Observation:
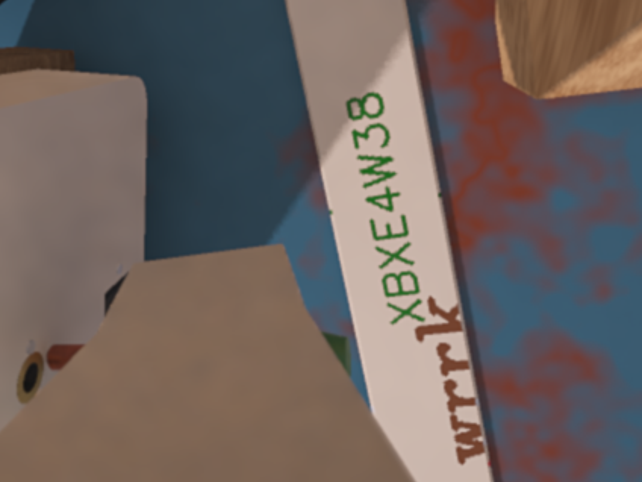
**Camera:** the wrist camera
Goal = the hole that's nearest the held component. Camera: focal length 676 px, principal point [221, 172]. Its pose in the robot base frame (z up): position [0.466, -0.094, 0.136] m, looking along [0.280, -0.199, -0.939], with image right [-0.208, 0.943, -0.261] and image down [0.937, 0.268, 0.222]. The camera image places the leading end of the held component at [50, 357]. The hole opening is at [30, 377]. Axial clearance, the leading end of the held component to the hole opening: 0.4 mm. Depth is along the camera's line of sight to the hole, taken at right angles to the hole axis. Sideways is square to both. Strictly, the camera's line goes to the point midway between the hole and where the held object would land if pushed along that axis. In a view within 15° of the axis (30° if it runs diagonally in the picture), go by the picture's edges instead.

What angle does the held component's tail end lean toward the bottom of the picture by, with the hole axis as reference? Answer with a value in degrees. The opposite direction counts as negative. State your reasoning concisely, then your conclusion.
Leading end at [50, 357]
30 mm back along its center line: [233, 358]
If it were straight, that would be at [235, 392]
The difference has a component of 32.7 px toward the top of the picture
At about 7.16 px/mm, that's 32.7 / 7.16 = 4.6 mm
Its tail end leans asin(4.6 / 30) = 9° that way, so its leading end points toward the bottom of the picture
Answer: -9

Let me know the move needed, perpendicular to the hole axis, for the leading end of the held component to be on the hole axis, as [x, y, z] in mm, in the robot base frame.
[0.6, 0.1, 5.4]

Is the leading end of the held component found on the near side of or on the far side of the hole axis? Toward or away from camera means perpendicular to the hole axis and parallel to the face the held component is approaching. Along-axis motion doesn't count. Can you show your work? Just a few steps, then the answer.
Leading end at [50, 357], hole at [30, 377]
Gap along the axis ≈ 0.4 mm
Pushed straight in, it lands at [48, 356]
Its miss has a component of 12.1 px to the far side
Scale that way ≈ 2.9 px/mm
Offset = 12.1 / 2.9 = 4.2 mm
Answer: Far side

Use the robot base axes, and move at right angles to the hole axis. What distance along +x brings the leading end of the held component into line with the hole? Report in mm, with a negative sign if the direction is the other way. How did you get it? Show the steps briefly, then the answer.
Move toward the bottom of the picture ≈ 3.5 mm, along [0.82, 0.14, 0.55]
Move to the far side ≈ -4.2 mm, along [0.54, 0.09, -0.83]
x: 3.5 × 0.82 + -4.2 × 0.54 = 0.6 mm
Answer: 0.6

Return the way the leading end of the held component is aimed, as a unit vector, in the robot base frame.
[0.35, -0.94, -0.01]

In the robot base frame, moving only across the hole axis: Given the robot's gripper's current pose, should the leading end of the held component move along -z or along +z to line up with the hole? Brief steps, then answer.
Move toward the bottom of the picture ≈ 3.5 mm, along [0.82, 0.14, 0.55]
Move to the far side ≈ -4.2 mm, along [0.54, 0.09, -0.83]
z: 3.5 × 0.55 + -4.2 × -0.83 = 5.4 mm
Answer: +z

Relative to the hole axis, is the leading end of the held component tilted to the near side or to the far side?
Far side

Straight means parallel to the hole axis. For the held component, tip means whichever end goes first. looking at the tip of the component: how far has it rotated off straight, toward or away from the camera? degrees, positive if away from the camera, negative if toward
+6°
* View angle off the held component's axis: 59 degrees
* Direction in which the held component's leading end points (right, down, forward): [-0.95, 0.08, 0.29]
